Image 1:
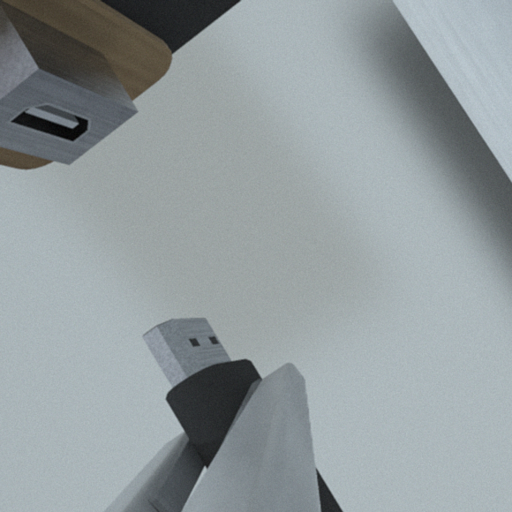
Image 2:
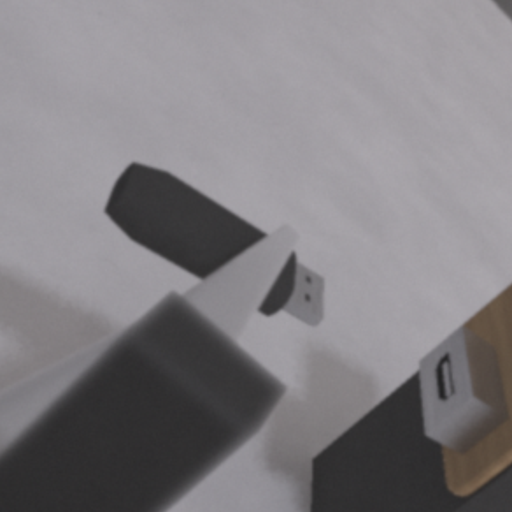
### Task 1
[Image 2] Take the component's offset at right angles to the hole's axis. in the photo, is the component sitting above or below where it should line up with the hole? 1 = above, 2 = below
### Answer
2
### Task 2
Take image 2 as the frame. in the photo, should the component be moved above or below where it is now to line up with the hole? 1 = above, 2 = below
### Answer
1
